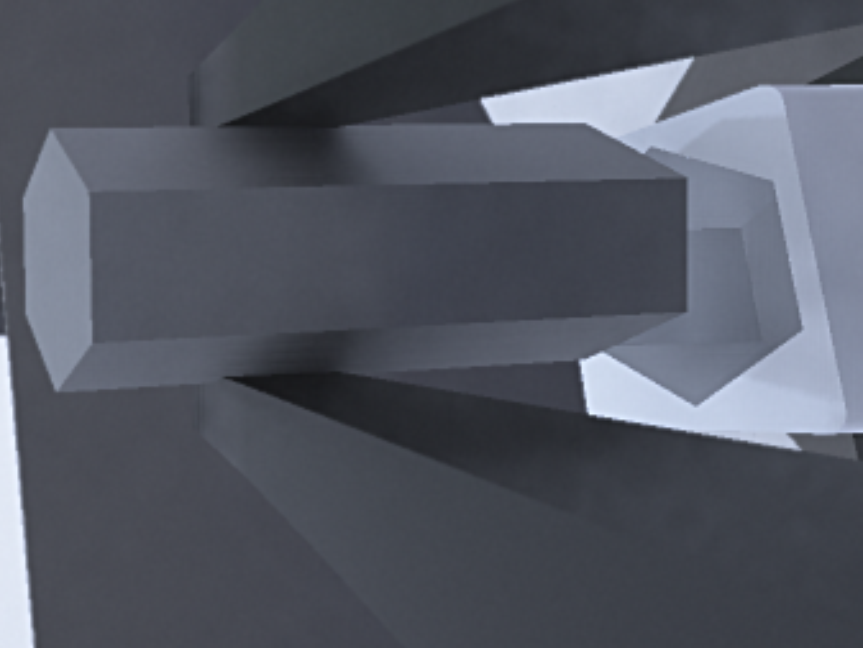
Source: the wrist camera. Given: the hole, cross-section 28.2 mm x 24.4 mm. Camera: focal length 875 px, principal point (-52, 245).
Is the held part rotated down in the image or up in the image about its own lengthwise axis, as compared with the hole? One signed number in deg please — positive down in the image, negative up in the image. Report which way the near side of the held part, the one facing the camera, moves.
12
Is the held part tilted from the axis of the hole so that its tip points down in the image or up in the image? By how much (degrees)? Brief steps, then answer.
Tip at (585, 241)
50 mm back along its center line: (137, 258)
If it were straight, that would be at (122, 249)
The difference has a component of 9.6 px down in the image
At about 10.06 px/mm, that's 9.6 / 10.06 = 1.0 mm
Its tail end leans asin(1.0 / 50) = 1° that way, so its tip points up in the image
=> Up, 1°
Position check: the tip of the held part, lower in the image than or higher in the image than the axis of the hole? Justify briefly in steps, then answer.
Tip at (585, 241), hole at (672, 273)
Gap along the axis ≈ 10.0 mm
Pushed straight in, it lands at (673, 240)
Its miss has a component of 32.9 px up in the image
Scale that way ≈ 9.35 px/mm
Offset = 32.9 / 9.35 = 3.5 mm
=> Higher
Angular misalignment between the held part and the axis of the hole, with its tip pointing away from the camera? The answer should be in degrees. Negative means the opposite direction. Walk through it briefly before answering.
Tip at (585, 241)
50 mm back along its center line: (137, 258)
If it were straight, that would be at (122, 249)
The difference has a component of 12.8 px towards the camera
At about 2.81 px/mm, that's 12.8 / 2.81 = 4.6 mm
Its tail end leans asin(4.6 / 50) = 5° that way, so its tip points away from the camera
=> 5
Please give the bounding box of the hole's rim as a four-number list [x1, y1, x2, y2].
[577, 150, 799, 398]
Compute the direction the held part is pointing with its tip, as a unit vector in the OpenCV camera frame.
[0.99, -0.03, 0.16]
